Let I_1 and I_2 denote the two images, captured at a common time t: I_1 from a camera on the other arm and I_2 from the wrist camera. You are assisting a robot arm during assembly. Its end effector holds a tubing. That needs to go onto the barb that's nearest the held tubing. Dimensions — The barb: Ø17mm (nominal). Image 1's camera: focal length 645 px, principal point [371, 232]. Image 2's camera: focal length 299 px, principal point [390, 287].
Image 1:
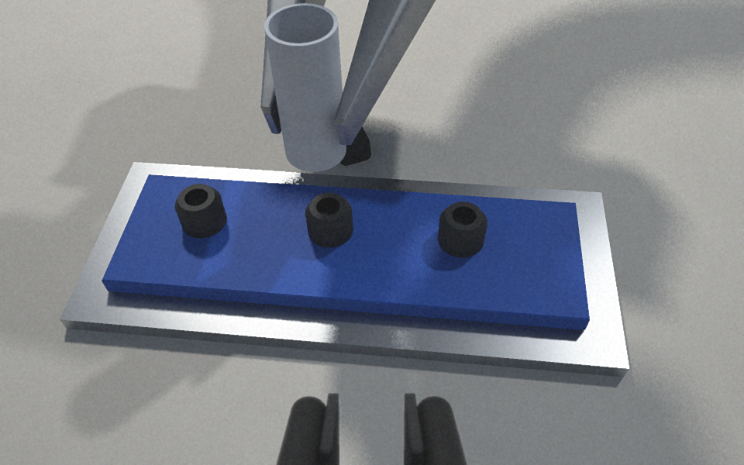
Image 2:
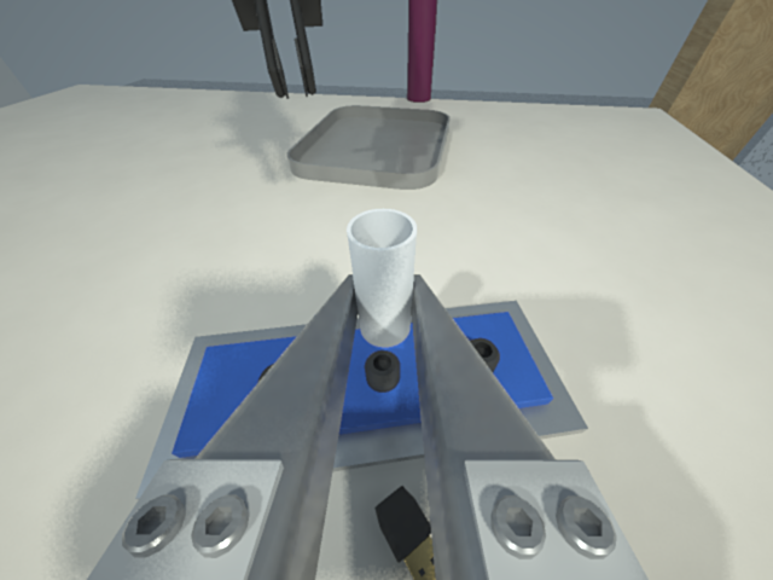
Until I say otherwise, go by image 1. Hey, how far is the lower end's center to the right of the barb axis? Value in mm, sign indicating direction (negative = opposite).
-2.0
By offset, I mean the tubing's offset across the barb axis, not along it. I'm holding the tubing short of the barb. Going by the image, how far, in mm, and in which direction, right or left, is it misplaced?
2.0 mm, left
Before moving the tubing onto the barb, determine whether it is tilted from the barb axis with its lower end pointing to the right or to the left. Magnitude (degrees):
0.0°
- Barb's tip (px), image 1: [328, 206]
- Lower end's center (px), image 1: [315, 150]
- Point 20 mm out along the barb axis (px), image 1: [323, 166]
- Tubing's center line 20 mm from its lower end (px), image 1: [310, 102]
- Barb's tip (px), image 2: [382, 362]
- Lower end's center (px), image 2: [385, 326]
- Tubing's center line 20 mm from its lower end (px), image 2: [384, 291]
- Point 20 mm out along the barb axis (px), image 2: [380, 338]
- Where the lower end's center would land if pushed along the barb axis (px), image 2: [386, 361]
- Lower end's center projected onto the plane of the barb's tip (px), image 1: [322, 206]
